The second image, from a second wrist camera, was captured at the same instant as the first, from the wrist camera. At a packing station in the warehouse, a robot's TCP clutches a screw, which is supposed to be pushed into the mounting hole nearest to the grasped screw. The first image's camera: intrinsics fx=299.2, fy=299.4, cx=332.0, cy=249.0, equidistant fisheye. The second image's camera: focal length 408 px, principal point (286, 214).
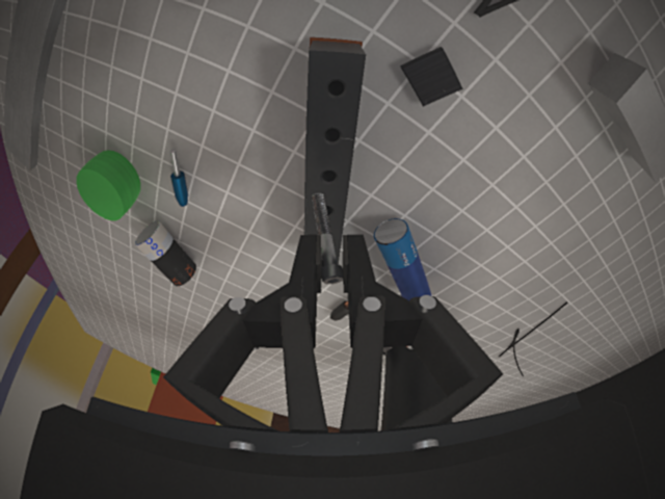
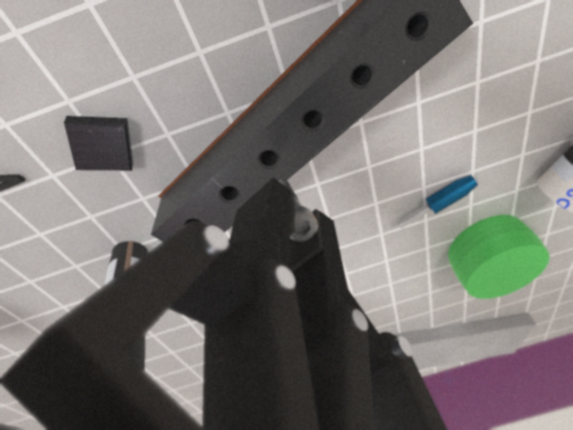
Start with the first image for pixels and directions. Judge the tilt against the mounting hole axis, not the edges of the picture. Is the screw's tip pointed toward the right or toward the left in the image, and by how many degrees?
Toward the left, 10°
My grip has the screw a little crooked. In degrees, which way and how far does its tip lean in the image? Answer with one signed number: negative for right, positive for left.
10°
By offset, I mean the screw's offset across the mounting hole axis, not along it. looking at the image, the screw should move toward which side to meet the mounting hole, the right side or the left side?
the right side
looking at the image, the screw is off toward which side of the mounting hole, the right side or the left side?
the left side
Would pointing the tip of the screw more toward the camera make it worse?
Yes
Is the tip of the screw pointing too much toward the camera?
Yes
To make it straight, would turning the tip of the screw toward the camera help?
No
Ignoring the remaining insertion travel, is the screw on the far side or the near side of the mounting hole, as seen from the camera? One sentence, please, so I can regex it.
It is on the far side.
